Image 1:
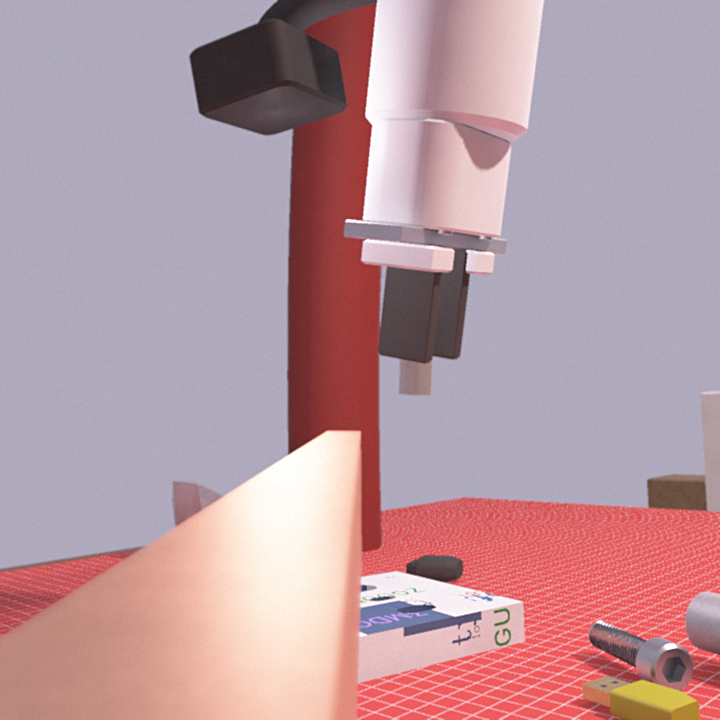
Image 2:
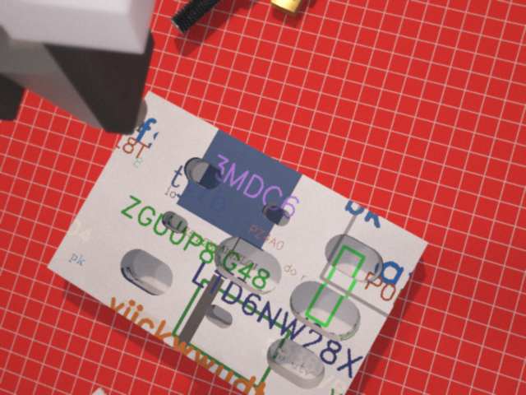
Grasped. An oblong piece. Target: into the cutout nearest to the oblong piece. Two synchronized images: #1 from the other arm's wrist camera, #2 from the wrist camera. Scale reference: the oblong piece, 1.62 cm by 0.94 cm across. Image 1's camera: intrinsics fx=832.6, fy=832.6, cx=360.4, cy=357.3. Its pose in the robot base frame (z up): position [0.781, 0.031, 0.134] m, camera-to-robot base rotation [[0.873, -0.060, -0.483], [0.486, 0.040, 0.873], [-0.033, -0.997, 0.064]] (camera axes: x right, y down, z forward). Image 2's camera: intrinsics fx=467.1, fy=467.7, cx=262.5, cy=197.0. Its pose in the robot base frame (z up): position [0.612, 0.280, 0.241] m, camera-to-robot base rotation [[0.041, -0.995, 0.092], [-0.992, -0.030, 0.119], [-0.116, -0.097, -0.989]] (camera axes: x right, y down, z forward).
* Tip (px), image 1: x=414, y=394
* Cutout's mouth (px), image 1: x=416, y=608
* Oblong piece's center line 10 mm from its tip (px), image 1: x=415, y=369
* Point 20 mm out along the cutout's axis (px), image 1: x=414, y=556
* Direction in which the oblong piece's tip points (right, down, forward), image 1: [-0.04, 1.00, -0.08]
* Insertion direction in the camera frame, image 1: [0.03, 1.00, -0.06]
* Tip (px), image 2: x=114, y=110
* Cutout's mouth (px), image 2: x=202, y=173
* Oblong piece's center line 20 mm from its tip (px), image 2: x=65, y=75
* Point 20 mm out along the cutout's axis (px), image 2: x=189, y=165
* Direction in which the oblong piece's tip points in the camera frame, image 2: [0.16, 0.15, 0.98]
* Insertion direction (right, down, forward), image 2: [0.12, 0.10, 0.99]
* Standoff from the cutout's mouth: 82.7 mm
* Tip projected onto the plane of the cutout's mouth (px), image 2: x=201, y=167
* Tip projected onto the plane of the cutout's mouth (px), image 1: x=422, y=608

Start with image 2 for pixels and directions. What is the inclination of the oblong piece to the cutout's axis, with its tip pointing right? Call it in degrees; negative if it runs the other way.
+2.5

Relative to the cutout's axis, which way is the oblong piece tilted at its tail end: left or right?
Left

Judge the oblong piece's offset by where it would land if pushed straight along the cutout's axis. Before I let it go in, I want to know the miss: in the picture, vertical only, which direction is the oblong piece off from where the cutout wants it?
Up

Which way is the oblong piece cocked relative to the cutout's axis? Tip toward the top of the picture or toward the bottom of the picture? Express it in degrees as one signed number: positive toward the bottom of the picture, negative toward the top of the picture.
+3.3

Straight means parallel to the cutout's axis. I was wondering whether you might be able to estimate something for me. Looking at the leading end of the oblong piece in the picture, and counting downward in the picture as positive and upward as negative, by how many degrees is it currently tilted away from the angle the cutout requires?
+3.3°

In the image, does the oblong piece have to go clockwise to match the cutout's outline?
Yes.

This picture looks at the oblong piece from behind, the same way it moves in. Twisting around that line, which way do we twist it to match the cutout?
Clockwise.

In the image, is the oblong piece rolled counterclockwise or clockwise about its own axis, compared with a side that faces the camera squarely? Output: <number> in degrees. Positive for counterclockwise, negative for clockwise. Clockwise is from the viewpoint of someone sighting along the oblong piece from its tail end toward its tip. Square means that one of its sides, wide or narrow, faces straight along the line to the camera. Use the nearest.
+29.1

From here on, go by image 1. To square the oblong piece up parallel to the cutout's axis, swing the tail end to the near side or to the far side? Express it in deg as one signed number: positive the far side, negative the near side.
-1.0
